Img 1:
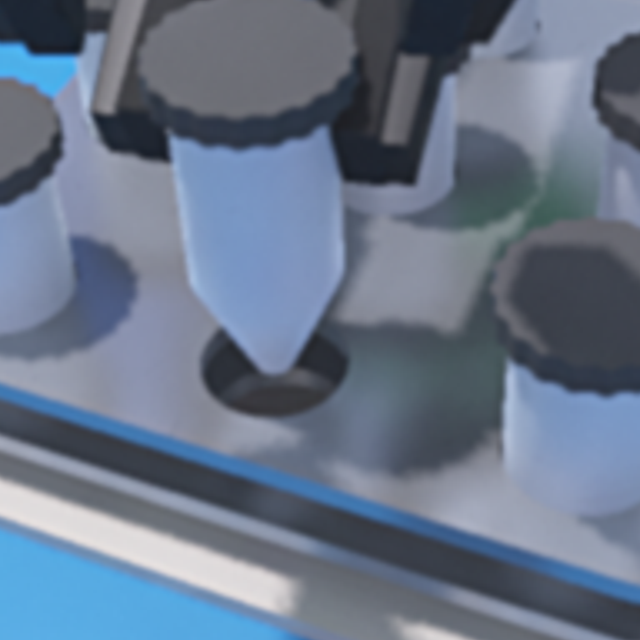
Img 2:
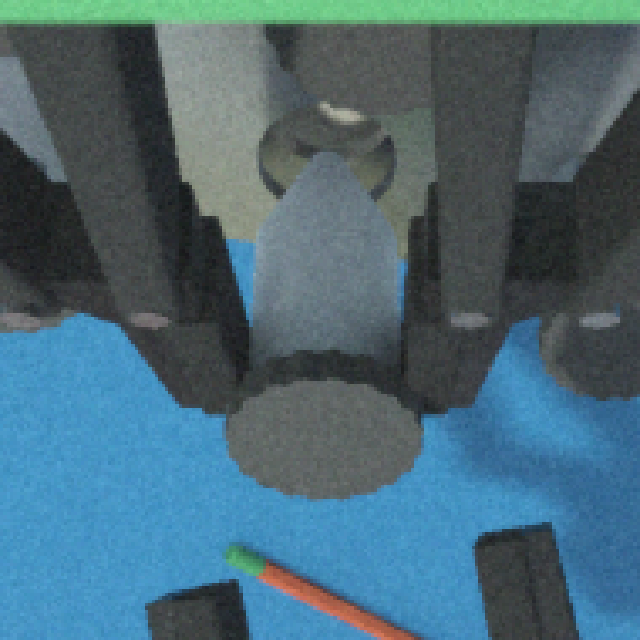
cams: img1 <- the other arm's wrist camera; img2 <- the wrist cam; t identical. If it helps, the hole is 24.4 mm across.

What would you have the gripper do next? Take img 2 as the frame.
It's lined up and straight, so guide it straight in.
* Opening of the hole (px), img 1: [274, 361]
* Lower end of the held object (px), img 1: [274, 360]
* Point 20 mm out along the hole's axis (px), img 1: [265, 272]
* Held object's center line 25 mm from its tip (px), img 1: [264, 247]
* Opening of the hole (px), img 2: [327, 163]
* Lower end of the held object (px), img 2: [327, 163]
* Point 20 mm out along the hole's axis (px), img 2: [325, 245]
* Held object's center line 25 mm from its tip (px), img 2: [326, 267]
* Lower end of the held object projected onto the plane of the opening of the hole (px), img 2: [327, 163]
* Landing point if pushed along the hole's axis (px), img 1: [274, 361]
